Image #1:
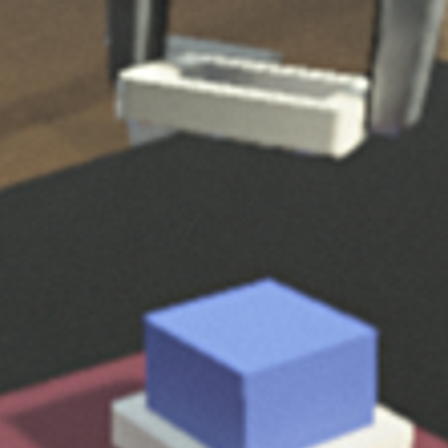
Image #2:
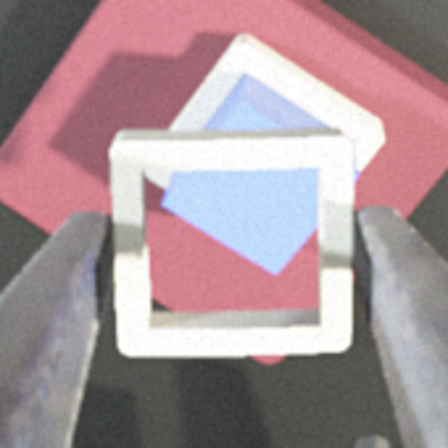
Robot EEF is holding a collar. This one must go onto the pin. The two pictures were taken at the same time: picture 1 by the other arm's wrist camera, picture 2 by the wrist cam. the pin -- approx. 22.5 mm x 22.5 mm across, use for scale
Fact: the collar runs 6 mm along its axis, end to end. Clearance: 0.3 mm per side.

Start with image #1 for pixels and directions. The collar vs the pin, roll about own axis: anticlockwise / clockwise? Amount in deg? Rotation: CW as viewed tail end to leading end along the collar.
35 degrees anticlockwise
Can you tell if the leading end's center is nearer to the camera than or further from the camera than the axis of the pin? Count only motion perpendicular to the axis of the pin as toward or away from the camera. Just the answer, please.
further
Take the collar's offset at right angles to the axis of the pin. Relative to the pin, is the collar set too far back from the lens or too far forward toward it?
Too far back from the lens, 6.6 mm.
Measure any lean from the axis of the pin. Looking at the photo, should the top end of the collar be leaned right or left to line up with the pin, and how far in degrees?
Left, 7°
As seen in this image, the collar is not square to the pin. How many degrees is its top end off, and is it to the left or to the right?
7 degrees, to the right
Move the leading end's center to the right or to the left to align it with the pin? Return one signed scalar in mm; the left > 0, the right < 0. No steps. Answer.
-0.4
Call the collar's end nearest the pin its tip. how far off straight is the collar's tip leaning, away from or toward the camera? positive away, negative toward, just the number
-5°
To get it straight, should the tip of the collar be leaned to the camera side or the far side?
Lean it 5° to the far side.
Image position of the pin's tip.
(258, 323)
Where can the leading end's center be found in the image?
(254, 122)
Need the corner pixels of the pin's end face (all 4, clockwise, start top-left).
(144, 317), (269, 280), (376, 330), (245, 374)
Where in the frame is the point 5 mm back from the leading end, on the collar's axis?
(258, 86)
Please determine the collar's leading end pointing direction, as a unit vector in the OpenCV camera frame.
[-0.10, 0.99, 0.14]
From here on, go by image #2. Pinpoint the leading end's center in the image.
(232, 235)
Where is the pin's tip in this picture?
(259, 191)
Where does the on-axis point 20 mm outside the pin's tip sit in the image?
(252, 251)
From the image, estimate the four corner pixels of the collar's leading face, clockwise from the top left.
(115, 129), (346, 124), (344, 329), (124, 334)
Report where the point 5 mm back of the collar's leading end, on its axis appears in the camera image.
(233, 249)
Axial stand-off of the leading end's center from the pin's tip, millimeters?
26.8 mm
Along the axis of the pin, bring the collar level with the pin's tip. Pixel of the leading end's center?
(244, 155)
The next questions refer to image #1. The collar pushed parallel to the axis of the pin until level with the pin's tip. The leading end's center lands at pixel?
(255, 304)
